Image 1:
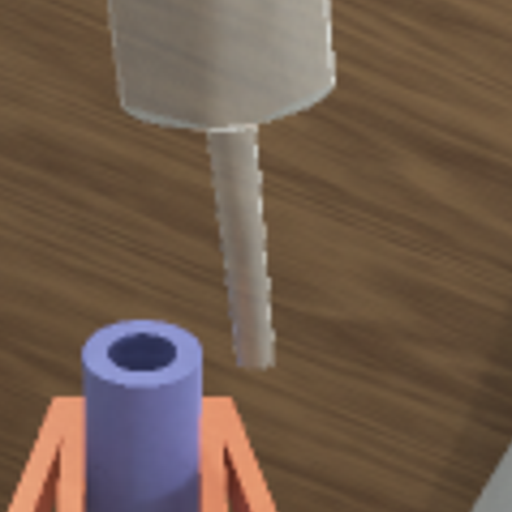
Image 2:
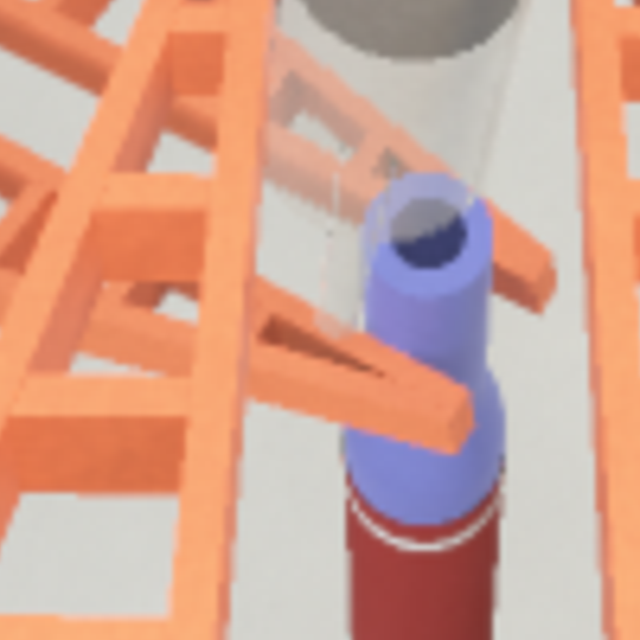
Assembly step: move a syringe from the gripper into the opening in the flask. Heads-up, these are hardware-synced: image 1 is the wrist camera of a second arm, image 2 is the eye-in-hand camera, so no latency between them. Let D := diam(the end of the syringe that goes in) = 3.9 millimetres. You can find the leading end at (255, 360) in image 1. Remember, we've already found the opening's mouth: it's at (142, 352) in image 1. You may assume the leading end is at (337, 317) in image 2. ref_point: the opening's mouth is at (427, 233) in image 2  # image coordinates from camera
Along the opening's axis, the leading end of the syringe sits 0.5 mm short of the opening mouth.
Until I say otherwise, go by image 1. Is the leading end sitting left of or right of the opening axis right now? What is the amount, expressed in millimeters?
right, 9.5 mm
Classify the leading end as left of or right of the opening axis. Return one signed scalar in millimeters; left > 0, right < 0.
-9.5
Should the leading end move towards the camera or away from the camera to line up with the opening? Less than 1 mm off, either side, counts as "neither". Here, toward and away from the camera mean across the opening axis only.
away
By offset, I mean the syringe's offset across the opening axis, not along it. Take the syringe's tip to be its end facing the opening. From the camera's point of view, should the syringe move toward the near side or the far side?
Toward the far side.
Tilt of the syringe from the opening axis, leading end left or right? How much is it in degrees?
right, 7°
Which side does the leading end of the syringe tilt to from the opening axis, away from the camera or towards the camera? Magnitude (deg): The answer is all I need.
towards, 3°
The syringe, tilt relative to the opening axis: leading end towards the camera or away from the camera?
towards
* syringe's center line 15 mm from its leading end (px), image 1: (238, 197)
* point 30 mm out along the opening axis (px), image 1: (142, 23)
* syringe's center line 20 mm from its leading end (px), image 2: (366, 165)
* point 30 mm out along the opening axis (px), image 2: (431, 15)
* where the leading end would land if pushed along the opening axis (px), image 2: (337, 321)
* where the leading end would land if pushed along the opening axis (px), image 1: (255, 365)
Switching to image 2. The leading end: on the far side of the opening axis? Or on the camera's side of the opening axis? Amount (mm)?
camera's side, 6.7 mm
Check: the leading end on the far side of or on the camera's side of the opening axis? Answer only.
camera's side
